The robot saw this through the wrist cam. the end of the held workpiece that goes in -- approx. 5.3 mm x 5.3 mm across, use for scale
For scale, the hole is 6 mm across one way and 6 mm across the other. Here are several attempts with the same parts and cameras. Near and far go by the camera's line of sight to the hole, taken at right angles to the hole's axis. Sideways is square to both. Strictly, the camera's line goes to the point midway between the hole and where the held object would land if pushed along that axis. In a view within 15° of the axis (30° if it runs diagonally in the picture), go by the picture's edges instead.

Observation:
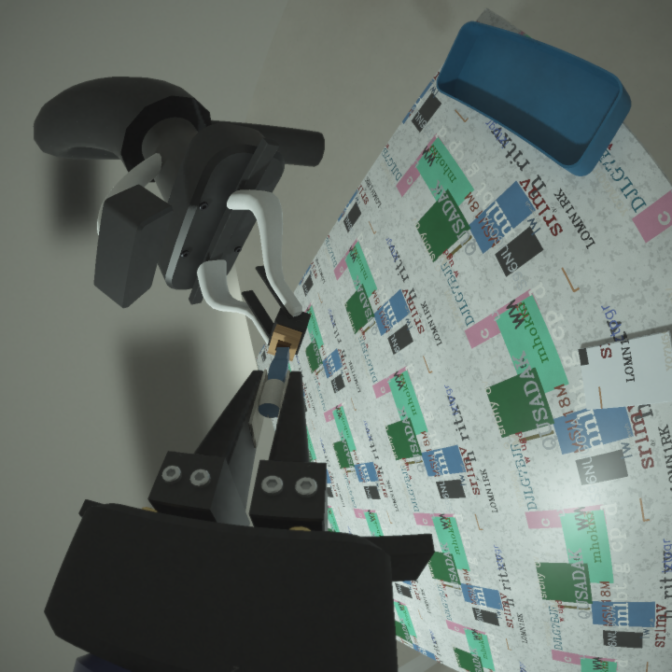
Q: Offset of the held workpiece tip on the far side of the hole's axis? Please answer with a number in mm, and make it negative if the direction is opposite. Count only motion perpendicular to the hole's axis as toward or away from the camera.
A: 0.8
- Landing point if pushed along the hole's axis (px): (284, 349)
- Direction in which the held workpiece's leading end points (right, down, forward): [0.01, -0.54, 0.84]

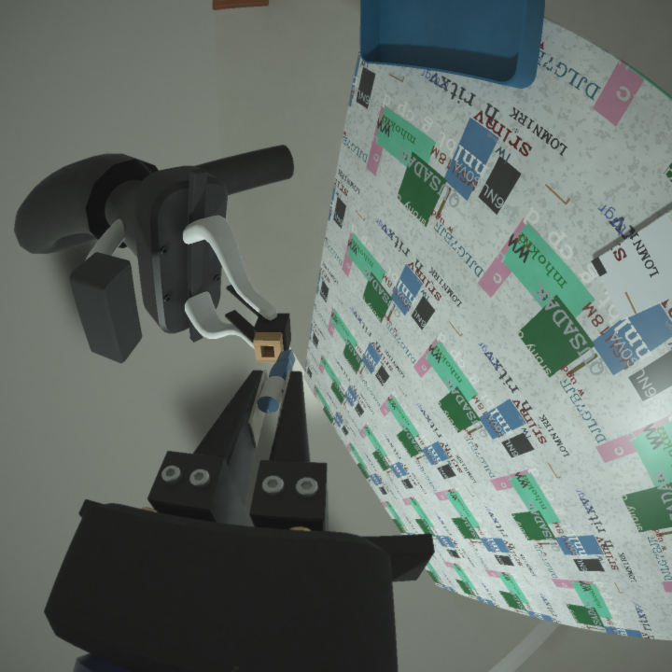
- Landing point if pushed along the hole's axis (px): (288, 352)
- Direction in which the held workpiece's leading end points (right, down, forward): [0.07, -0.44, 0.90]

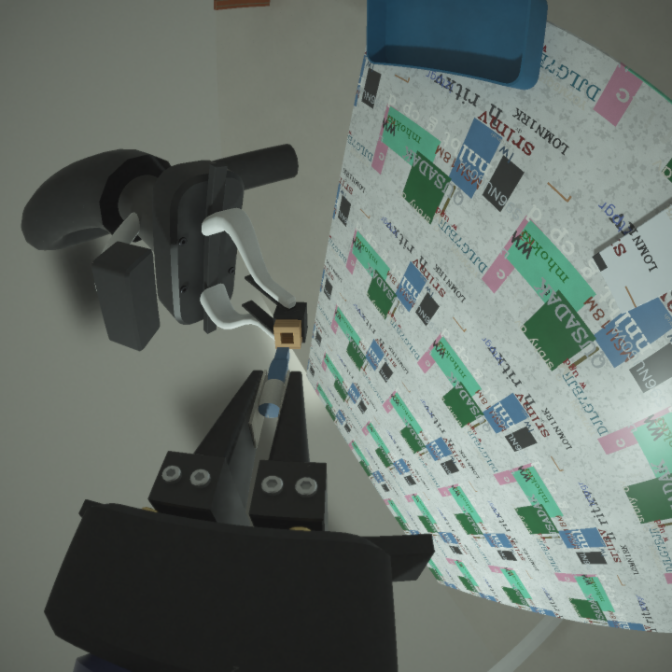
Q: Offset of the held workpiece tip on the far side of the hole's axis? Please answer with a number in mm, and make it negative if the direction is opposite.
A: 0.0
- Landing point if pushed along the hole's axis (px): (287, 338)
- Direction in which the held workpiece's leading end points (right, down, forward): [0.01, -0.54, 0.84]

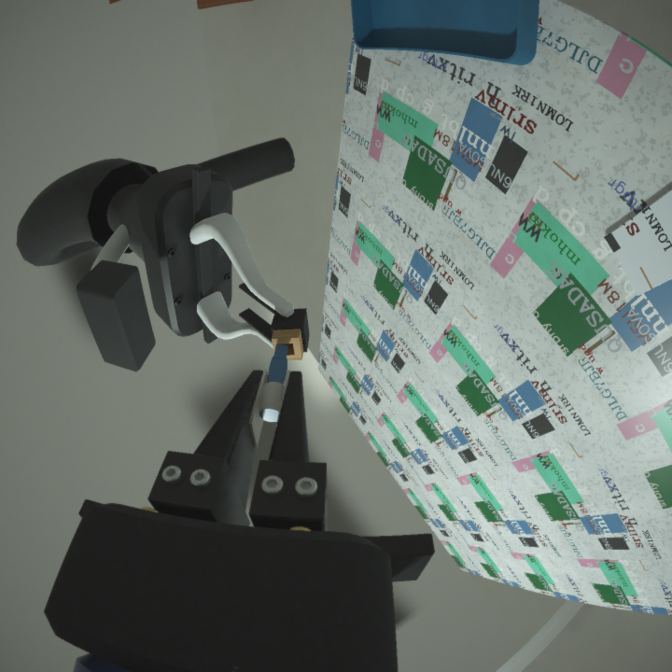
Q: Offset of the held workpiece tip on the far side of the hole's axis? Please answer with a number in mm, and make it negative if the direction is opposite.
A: -0.2
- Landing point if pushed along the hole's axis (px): (281, 348)
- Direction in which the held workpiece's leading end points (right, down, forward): [-0.01, -0.63, 0.78]

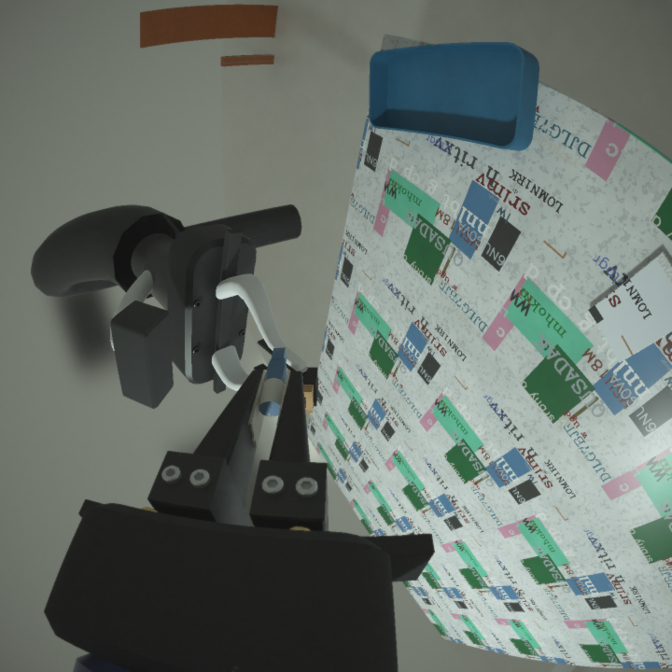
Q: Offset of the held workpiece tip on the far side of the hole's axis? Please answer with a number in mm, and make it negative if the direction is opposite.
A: -24.9
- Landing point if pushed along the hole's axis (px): (281, 349)
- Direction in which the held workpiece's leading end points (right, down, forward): [-0.04, -0.52, 0.86]
